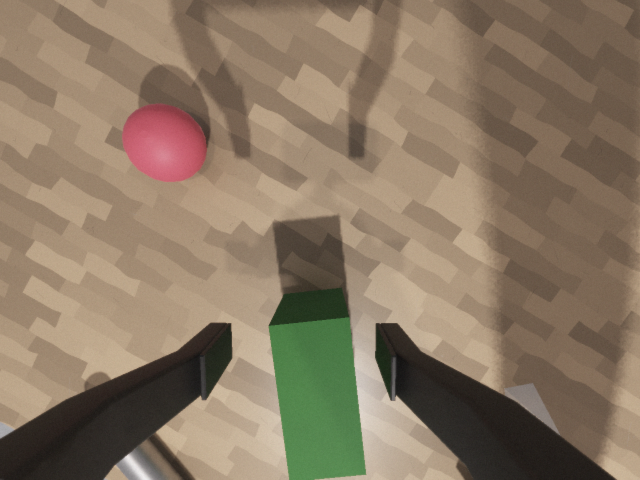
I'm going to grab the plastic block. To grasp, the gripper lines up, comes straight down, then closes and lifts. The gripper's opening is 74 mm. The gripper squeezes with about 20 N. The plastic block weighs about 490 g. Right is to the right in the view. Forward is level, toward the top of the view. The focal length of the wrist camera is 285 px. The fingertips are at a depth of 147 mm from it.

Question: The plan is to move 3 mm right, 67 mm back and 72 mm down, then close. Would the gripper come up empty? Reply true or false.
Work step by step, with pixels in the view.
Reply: Open fingertips: (267, 381) and (361, 381)
Their height above the table: 58 mm
Way in: clear.
The fingers overlap it by 22 mm from their tips.
Width at the pads: 58 mm
Once gripped, the pads press on it about 5° from head-on.
Weight: about 490 g
Center of mass: (319, 371), 2 mm horizontally from the middle of where it's gripped
The pads can hold that.
Answer: false

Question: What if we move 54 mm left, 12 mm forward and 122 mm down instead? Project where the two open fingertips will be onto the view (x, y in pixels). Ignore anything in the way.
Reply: (215, 270) and (293, 270)

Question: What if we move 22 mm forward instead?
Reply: (231, 298) and (376, 298)

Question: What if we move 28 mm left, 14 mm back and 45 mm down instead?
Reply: (212, 331) and (321, 331)

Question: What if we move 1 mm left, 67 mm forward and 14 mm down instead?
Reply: (234, 210) and (370, 210)
